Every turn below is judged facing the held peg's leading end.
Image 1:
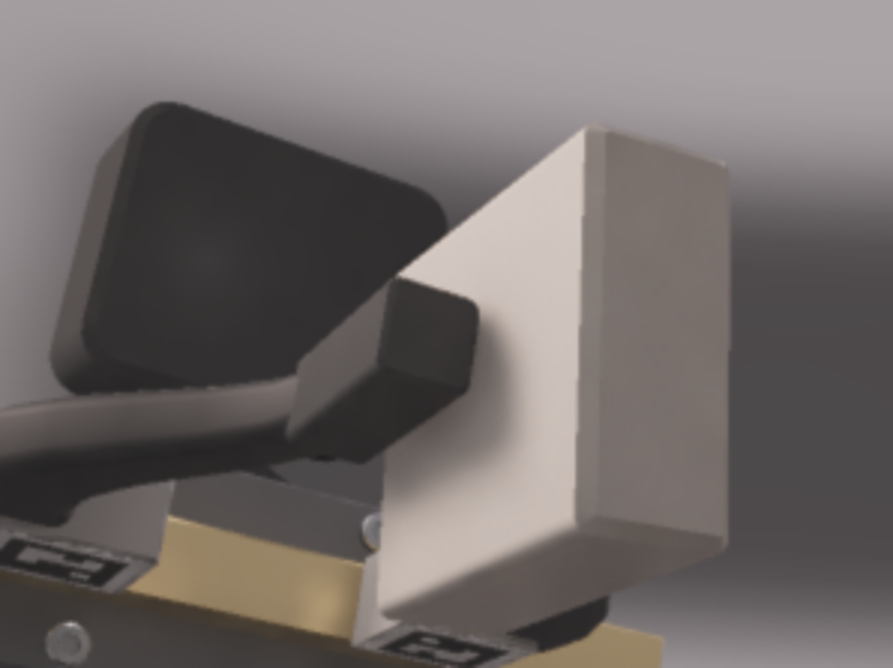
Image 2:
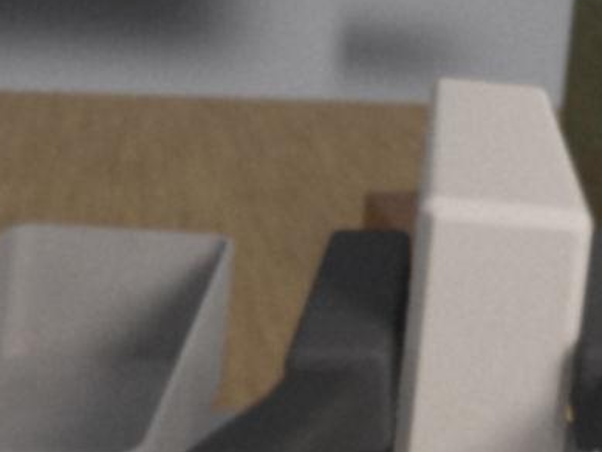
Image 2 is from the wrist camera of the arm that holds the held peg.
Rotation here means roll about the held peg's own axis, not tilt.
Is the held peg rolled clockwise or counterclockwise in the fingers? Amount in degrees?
Counterclockwise, 6 deg

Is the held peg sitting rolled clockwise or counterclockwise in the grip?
Counterclockwise

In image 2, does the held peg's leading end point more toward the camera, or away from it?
Away
